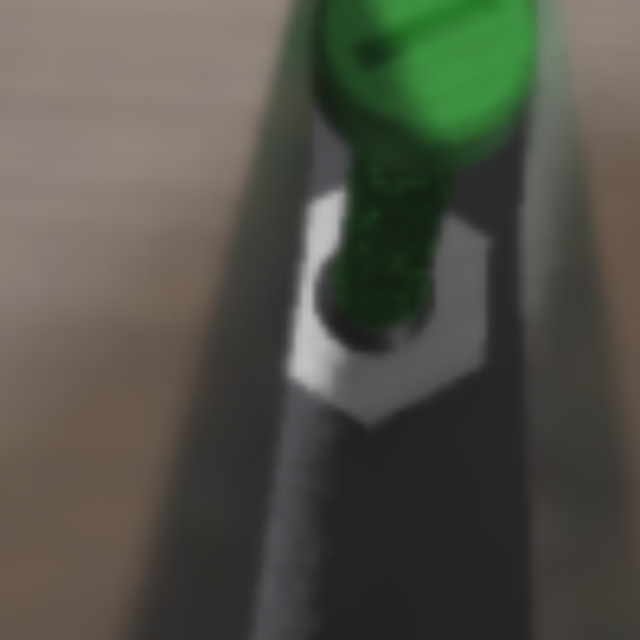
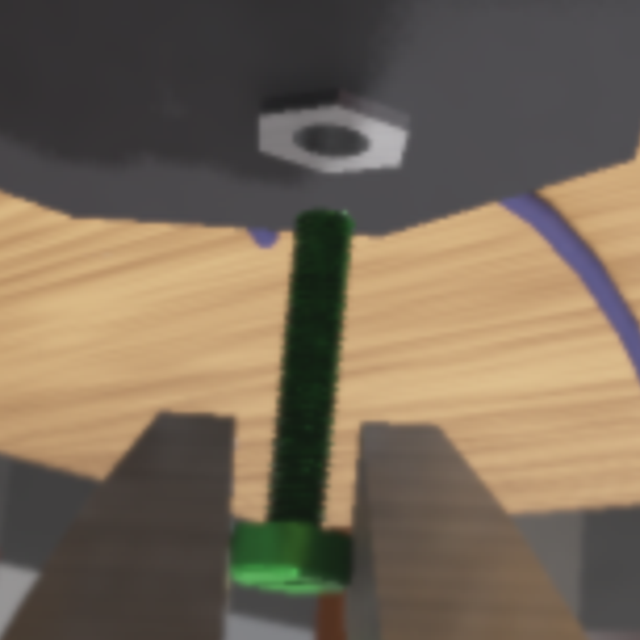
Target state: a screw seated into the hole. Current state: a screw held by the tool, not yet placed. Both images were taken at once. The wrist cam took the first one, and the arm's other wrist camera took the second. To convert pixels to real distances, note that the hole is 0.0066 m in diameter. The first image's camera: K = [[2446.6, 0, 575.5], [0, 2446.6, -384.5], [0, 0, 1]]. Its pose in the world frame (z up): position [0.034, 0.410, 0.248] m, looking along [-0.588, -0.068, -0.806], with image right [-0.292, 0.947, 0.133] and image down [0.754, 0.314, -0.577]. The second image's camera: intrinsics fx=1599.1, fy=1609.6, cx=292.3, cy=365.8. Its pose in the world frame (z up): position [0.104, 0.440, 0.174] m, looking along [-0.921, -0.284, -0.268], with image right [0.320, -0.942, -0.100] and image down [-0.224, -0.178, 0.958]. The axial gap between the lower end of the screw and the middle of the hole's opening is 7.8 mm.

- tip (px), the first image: [380, 283]
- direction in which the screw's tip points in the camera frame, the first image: [-0.13, 0.58, 0.81]
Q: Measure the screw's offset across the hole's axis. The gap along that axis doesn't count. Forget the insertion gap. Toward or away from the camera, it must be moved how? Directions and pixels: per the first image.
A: Away from the camera
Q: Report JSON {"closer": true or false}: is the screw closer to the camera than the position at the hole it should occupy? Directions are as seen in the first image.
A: {"closer": true}
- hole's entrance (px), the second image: [331, 141]
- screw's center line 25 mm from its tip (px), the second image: [294, 528]
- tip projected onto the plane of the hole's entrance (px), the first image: [370, 336]
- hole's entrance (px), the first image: [374, 294]
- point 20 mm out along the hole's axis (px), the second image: [308, 373]
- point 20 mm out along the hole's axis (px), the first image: [402, 143]
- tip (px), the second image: [325, 219]
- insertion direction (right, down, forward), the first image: [-0.13, 0.58, 0.81]
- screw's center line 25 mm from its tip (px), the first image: [420, 71]
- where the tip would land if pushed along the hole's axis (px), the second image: [334, 130]
